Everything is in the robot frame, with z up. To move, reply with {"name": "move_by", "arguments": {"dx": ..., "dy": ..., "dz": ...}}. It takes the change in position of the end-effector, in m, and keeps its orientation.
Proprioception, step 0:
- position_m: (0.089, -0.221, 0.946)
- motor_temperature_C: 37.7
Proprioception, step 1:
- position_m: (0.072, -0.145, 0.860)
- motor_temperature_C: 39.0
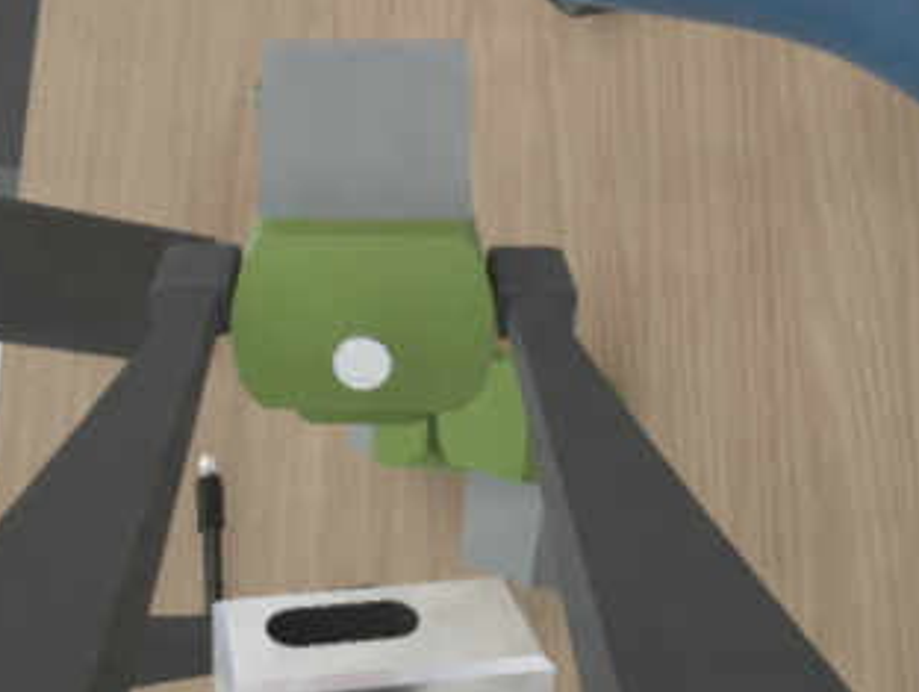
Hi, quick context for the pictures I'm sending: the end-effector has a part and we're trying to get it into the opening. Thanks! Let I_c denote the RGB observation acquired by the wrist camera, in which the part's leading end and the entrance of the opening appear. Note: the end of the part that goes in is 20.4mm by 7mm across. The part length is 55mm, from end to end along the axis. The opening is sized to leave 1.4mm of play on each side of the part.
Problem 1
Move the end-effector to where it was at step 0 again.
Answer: {"name": "move_by", "arguments": {"dx": 0.017, "dy": -0.076, "dz": 0.086}}

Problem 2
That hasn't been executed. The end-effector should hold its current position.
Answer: {"name": "move_by", "arguments": {"dx": 0.000, "dy": 0.000, "dz": 0.000}}

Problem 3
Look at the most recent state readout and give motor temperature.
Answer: 39.0 C
